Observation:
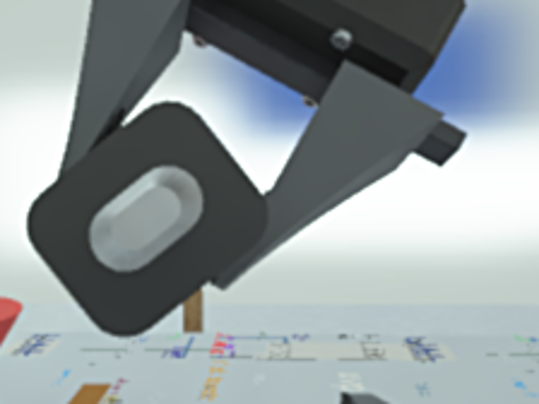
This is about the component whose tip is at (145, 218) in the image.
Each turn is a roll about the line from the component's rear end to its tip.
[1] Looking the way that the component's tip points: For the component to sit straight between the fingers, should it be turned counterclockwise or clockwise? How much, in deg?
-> Clockwise, 21 deg
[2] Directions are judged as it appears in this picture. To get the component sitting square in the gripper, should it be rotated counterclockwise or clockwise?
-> Counterclockwise
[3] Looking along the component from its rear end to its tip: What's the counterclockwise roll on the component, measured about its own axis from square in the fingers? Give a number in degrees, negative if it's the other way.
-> +21
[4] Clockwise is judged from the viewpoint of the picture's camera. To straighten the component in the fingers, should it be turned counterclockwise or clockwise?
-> Counterclockwise
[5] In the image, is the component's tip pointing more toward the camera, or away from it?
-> Toward
